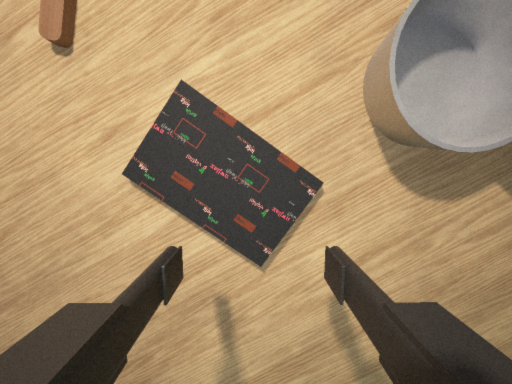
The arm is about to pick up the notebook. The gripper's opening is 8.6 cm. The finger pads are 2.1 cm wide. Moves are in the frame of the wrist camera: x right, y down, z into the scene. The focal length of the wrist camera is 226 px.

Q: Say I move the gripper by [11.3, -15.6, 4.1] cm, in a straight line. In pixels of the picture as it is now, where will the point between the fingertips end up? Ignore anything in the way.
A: [397, 48]

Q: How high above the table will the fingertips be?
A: 1.8 cm

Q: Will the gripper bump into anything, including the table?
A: Yes
